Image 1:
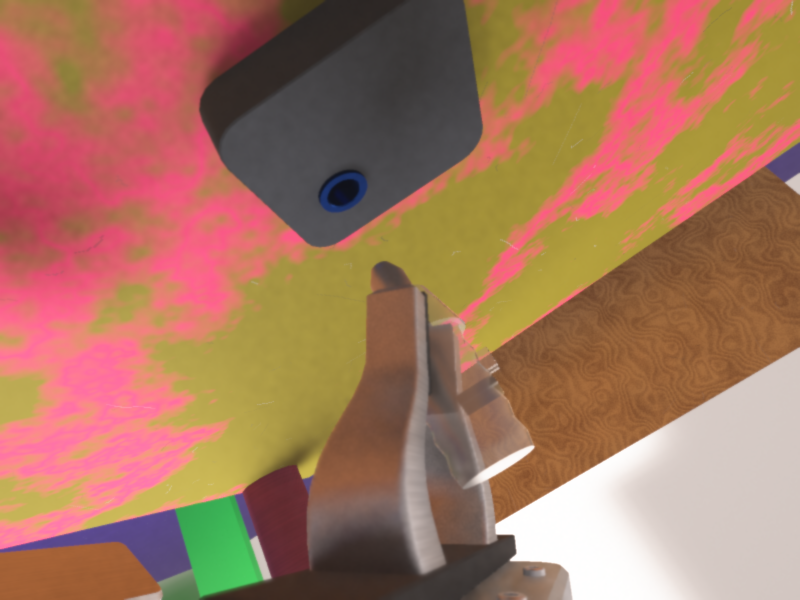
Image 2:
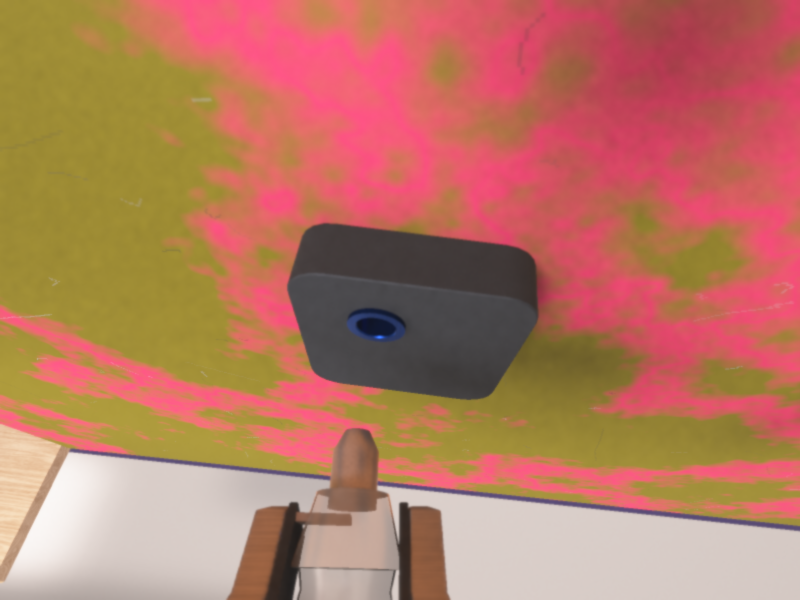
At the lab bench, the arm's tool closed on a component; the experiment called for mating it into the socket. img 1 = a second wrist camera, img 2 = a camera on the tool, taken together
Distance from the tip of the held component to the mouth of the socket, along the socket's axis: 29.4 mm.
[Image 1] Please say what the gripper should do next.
Swing the component's rear end 6° farther from the camera, pivoting on its tip. Move the component 2.6 mm right. Then slide it straight in.
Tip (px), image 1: (380, 268)
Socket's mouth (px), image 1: (344, 193)
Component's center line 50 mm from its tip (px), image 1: (470, 420)
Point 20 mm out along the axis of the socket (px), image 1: (373, 239)
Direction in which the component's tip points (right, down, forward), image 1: [-0.45, -0.75, 0.48]
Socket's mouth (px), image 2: (375, 328)
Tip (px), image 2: (357, 431)
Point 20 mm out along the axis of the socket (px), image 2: (364, 397)
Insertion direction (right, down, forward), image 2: [0.12, -0.85, 0.52]
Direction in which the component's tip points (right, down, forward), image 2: [0.02, -0.85, 0.52]
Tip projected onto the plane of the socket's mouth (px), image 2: (376, 323)
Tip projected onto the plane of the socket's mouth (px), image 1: (337, 198)
